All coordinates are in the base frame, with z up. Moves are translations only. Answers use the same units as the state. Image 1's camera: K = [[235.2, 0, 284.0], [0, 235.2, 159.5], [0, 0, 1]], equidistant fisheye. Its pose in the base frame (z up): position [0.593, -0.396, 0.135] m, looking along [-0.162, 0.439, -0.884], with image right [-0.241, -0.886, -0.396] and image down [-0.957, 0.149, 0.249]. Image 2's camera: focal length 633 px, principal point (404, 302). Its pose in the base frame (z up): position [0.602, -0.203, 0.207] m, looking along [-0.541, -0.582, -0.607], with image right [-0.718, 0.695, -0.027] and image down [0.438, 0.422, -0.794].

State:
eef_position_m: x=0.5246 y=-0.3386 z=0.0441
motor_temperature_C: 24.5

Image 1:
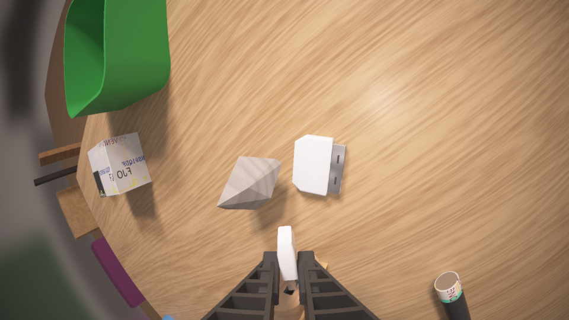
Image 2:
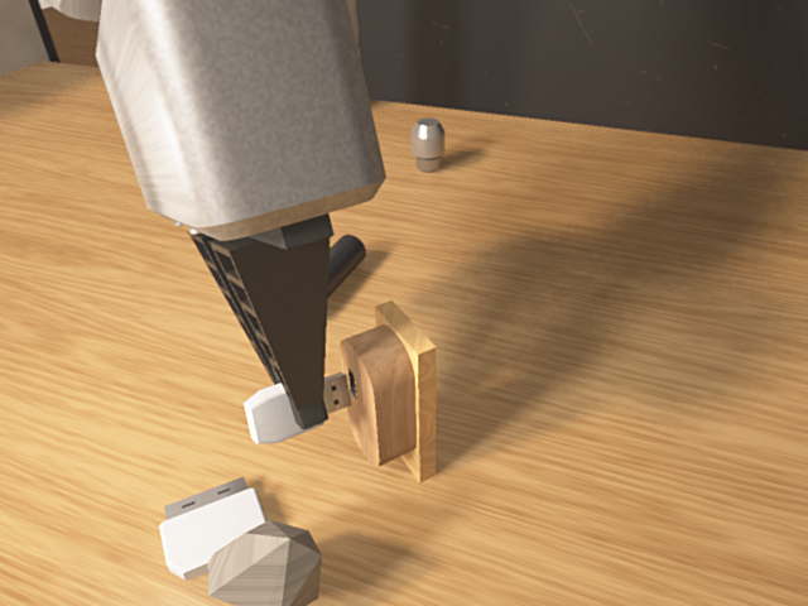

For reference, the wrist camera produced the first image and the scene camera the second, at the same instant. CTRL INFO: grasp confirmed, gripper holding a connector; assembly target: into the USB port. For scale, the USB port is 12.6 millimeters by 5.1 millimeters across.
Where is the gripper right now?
x=0.5246 y=-0.3386 z=0.0441
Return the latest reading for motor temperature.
24.5 C
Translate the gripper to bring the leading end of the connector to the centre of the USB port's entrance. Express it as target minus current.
x=-0.0025 y=0.0006 z=0.0010
